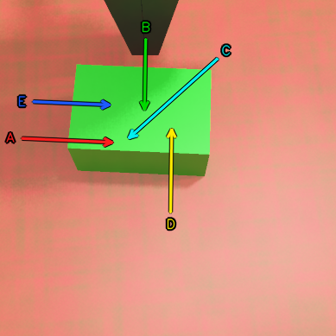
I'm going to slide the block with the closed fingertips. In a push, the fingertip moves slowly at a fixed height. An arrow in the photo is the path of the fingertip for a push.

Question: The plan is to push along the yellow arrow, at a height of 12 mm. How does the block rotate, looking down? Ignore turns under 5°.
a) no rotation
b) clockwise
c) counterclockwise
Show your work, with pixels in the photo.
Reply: The push goes from (170, 211) to (171, 129).
In the photo, it goes mostly up.
The center of mass is at (142, 121).
The push's line passes right of the center of mass.
Pushing up, right of the center of mass, turns it counterclockwise.
Answer: c
